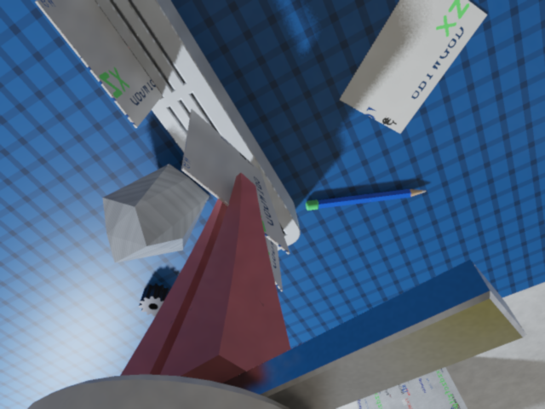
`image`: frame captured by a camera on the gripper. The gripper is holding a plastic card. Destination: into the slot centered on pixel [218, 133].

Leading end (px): (227, 142)
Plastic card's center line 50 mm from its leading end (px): (233, 176)
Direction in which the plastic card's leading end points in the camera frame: [-0.17, -0.47, 0.87]
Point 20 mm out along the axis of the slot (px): (215, 146)
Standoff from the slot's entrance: 9.2 mm
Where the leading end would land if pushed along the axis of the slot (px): (228, 136)
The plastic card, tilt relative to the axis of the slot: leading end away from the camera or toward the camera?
Away
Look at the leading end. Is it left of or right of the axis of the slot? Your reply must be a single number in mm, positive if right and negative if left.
6.3
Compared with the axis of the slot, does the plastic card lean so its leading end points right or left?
Left
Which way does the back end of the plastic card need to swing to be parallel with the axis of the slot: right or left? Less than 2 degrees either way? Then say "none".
Left
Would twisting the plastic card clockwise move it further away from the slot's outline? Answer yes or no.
No
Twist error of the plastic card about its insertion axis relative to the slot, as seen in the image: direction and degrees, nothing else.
counterclockwise 14°
